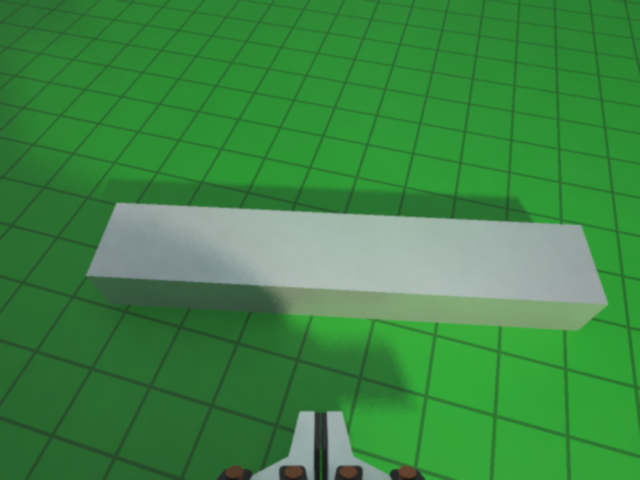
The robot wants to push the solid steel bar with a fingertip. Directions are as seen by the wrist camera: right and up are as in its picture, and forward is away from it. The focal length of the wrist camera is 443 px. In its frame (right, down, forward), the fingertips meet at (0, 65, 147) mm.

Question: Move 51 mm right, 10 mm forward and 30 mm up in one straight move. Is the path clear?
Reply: Yes

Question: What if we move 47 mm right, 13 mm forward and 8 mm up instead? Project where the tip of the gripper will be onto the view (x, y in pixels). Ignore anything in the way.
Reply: (451, 399)
